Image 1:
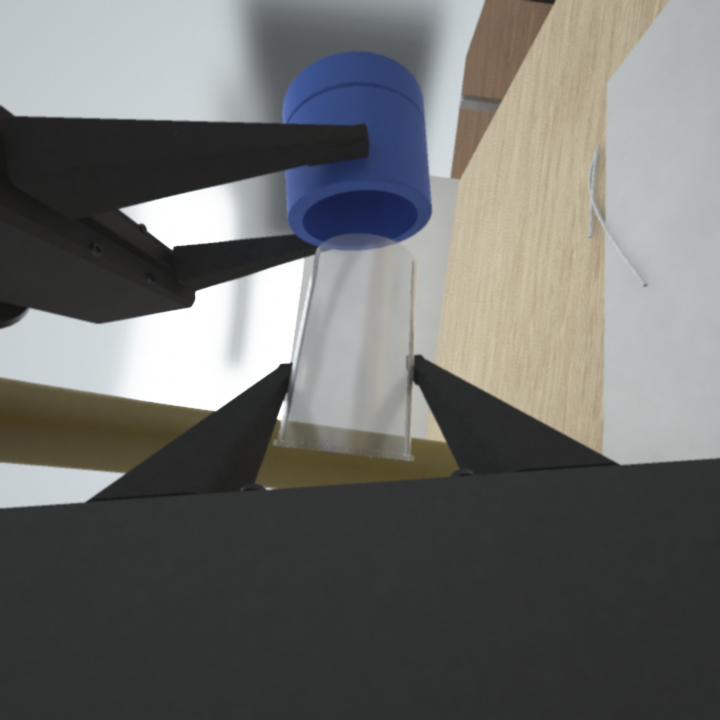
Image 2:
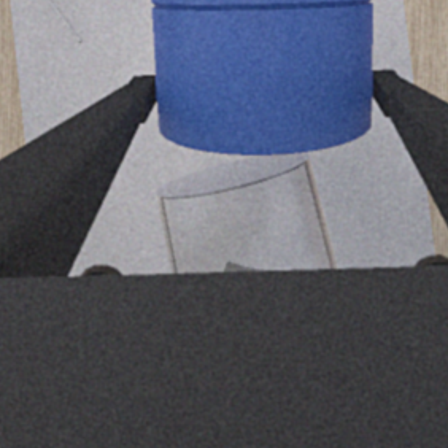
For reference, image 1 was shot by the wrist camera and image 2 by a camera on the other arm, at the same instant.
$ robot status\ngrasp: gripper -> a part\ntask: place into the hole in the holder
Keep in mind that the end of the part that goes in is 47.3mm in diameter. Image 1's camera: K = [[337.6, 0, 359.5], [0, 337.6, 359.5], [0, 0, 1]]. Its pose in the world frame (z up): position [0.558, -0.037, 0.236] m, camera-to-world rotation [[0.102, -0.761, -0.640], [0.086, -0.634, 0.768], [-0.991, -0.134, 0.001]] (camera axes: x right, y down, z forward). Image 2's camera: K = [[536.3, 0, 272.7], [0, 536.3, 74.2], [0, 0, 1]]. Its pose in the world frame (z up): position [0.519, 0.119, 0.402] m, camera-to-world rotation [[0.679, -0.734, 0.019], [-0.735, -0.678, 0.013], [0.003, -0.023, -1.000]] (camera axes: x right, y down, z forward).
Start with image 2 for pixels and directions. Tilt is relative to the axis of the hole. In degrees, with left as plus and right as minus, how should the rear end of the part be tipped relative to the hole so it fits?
+11.1°
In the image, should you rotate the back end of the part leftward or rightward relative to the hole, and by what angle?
Leftward, 11.1°
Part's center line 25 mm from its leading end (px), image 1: [359, 315]
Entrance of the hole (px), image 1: [360, 222]
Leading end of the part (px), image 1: [365, 266]
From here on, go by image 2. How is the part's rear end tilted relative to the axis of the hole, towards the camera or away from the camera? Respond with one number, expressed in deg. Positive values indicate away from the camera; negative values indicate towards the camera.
-10.6
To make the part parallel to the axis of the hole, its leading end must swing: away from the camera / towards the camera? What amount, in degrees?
10.6° towards
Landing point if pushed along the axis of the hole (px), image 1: [363, 233]
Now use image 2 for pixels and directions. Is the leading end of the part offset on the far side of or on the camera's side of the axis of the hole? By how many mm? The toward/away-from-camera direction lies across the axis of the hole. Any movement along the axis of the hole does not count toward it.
2 mm to the far side
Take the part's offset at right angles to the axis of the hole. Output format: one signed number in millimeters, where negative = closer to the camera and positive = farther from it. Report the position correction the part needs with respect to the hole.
-2
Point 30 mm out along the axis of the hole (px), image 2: [267, 217]
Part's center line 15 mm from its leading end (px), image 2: [244, 220]
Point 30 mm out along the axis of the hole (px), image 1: [364, 290]
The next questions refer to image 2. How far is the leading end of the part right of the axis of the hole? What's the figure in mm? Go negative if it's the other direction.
-10
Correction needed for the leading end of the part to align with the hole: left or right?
Right
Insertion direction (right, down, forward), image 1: [-0.06, -1.00, 0.07]
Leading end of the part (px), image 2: [233, 172]
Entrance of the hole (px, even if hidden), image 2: [265, 122]
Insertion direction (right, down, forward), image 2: [-0.02, -0.98, -0.17]
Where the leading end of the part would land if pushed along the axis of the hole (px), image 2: [231, 121]
